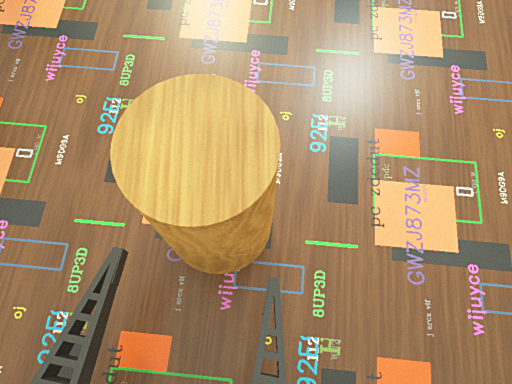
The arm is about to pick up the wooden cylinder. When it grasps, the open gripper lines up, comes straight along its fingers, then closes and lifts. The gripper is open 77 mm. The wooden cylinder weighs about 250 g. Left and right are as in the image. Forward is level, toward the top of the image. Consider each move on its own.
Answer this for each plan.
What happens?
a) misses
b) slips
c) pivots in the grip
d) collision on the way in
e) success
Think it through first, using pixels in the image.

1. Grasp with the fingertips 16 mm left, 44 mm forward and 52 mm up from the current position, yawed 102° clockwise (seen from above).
Open fingertips: (104, 220) and (186, 75)
Their height above the table: 102 mm
Way in: clear.
The fingers overlap it by 10 mm from their tips.
They meet a corner or a slope.
That's too steep for friction to hold.
Answer: b

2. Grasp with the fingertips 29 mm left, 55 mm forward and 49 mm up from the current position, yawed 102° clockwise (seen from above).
Open fingertips: (80, 196) and (162, 59)
Their height above the table: 99 mm
Way in: clear.
Between the pads: nothing. They close 6 mm short of it.
Answer: a
